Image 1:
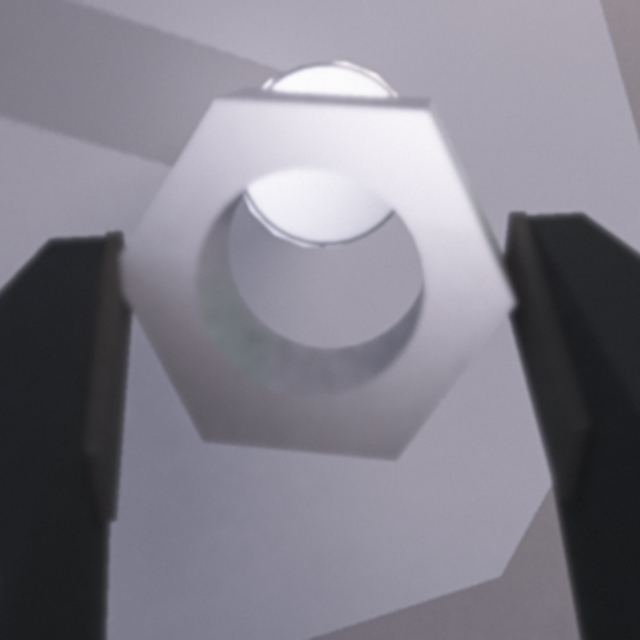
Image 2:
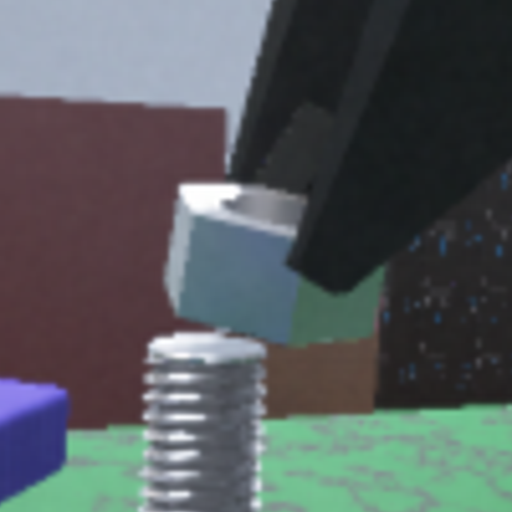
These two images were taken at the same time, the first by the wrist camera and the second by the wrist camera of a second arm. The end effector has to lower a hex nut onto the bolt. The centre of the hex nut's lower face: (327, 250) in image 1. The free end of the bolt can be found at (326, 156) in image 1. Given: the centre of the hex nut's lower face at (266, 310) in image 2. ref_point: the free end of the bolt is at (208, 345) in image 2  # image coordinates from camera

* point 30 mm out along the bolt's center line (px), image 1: (352, 171)
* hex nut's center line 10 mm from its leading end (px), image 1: (314, 276)
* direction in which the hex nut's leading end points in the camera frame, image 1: [0.15, -0.31, 0.94]
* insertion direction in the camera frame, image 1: [-0.01, -0.23, 0.97]
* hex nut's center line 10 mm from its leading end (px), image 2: (279, 238)
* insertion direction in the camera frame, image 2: [-0.06, 0.99, 0.11]
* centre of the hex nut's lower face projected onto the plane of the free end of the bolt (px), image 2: (264, 345)
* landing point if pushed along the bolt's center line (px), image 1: (324, 245)
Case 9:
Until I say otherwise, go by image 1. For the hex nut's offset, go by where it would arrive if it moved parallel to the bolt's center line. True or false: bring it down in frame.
False
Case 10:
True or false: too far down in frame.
True
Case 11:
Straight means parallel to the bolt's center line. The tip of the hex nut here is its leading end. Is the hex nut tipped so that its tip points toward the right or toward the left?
Its tip points toward the right.
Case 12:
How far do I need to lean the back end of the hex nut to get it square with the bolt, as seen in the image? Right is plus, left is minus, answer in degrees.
9°
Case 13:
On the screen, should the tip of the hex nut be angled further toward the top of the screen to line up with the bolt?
No
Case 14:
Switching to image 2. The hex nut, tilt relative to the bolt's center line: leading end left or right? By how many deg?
left, 7°
